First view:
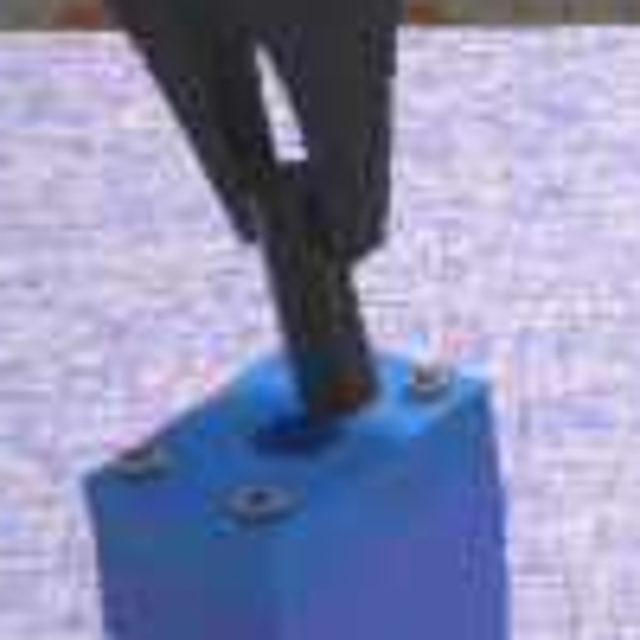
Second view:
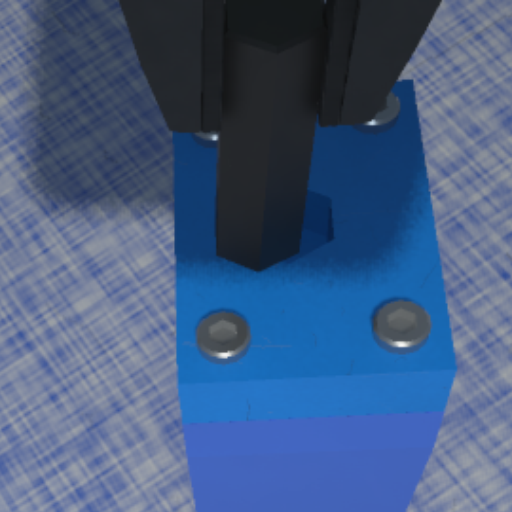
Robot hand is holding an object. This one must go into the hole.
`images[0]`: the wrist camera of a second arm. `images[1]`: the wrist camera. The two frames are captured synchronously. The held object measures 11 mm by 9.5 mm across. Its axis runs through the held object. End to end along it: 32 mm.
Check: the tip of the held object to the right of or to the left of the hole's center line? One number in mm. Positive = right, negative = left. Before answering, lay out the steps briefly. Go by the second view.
Tip at [256, 238], hole at [285, 221]
Gap along the axis ≈ 3.4 mm
Pushed straight in, it lands at [256, 256]
Its miss has a component of 29.2 px left
Scale that way ≈ 8.35 px/mm
Offset = 29.2 / 8.35 = 3.5 mm
Final answer: -3.5
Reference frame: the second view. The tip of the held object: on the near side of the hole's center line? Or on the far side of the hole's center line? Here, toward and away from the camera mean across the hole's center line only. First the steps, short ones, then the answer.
The second view: tip at [256, 238], hole at [285, 221]
The first view: tip at [340, 401], hole at [296, 435]
Let g be the gap along the axis, d the offset away from the second view's camera, and s the offset to the right in the second view
s ≈ -3.5 mm
In the second view it looks -1.9 mm out along the axis: 0.62 g + 0.78 d + 0.02 s = -1.9
In the first view it looks 3.4 mm out along the axis: 0.87 g - 0.33 d + 0.37 s = 3.4
Solving: g = 3.5 mm, d = -5.1 mm
Final answer: Near side
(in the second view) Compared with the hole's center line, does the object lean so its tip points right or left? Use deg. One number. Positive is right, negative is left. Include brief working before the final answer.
Tip at [256, 238]
30 mm back along its center line: [272, 27]
If it were straight, that would be at [254, 40]
The difference has a component of 17.8 px right
At about 10.77 px/mm, that's 17.8 / 10.77 = 1.7 mm
Its back end leans asin(1.7 / 30) = 3° that way, so its tip points left
Final answer: -3
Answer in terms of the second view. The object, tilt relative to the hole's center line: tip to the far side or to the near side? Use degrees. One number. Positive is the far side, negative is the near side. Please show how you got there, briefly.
If it were straight, the object would be seen about 38° from end-on
It's seen about 41° from end-on
Its back end leans 41 - 38 = 3° to the far side, so its tip points to the near side
Final answer: -3
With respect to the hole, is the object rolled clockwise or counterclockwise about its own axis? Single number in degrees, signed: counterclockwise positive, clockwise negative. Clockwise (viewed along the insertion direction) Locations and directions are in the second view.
0
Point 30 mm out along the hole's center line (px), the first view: [261, 222]
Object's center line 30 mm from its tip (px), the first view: [288, 190]
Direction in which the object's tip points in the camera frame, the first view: [0.18, 0.93, 0.32]
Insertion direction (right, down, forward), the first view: [0.11, 0.94, 0.32]
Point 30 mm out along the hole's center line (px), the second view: [291, 27]
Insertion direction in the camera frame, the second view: [0.16, 0.45, 0.88]
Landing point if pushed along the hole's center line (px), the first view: [343, 424]
